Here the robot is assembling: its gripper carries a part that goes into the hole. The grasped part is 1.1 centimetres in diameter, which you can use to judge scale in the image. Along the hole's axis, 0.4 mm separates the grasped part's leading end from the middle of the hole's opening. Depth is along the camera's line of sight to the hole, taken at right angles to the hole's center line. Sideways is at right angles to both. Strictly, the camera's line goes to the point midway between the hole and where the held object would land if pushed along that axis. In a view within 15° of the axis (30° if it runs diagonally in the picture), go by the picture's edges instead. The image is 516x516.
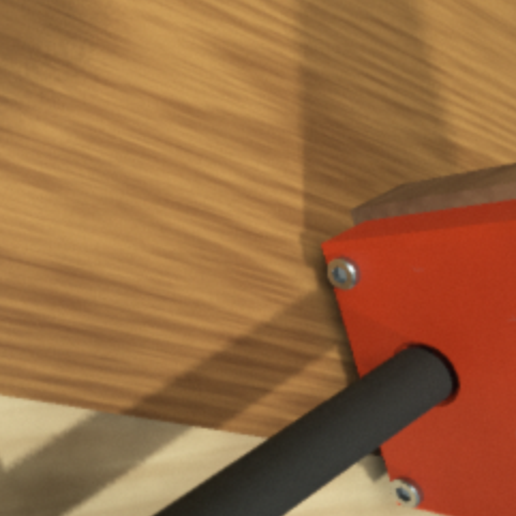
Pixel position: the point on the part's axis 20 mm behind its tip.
(347, 426)

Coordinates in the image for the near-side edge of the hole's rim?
(445, 360)

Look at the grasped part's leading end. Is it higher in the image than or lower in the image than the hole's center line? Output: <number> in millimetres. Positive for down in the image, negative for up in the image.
-0.1

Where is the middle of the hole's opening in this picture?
(423, 374)

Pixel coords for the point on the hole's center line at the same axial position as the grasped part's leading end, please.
(422, 375)

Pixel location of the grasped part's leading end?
(421, 375)

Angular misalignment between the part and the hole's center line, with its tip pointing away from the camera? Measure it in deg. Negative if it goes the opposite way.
-3

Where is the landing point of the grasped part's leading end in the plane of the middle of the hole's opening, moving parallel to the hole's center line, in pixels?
(423, 374)

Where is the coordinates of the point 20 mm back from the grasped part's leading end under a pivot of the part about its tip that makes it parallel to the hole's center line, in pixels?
(349, 423)
